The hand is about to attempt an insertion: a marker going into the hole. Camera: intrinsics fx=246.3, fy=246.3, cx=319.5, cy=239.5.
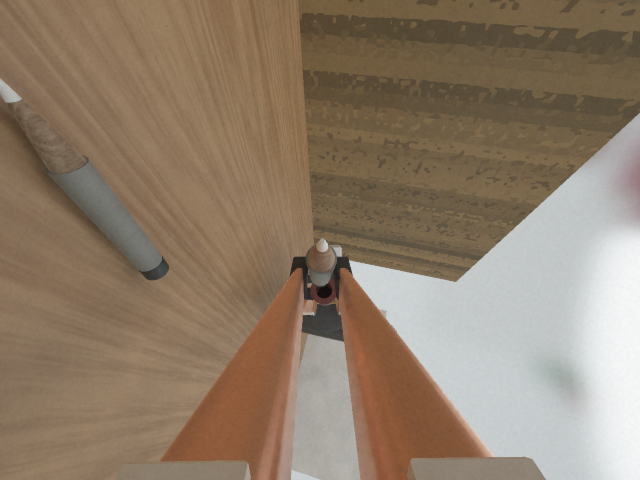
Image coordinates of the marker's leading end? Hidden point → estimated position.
(320, 277)

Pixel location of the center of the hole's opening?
(324, 290)

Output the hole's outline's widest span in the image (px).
17 px

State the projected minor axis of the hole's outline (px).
16 px

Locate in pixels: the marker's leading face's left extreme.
(312, 277)

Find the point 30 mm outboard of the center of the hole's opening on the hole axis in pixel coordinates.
(323, 286)

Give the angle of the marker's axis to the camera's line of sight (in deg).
6°

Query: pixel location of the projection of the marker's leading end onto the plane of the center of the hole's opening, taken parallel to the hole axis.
(322, 283)

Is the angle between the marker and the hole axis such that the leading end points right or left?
left

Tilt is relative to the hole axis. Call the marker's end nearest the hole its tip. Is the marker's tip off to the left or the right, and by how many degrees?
The left, 3°

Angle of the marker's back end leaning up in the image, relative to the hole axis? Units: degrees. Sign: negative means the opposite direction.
-1

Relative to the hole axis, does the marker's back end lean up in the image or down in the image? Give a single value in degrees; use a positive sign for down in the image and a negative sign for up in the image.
+1

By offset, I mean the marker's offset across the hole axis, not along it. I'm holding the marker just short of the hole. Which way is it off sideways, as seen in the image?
Left.

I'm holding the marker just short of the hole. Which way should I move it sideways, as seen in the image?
Right.

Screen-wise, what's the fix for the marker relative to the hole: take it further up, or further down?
Take it further down on the screen.

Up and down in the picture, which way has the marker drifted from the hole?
Up
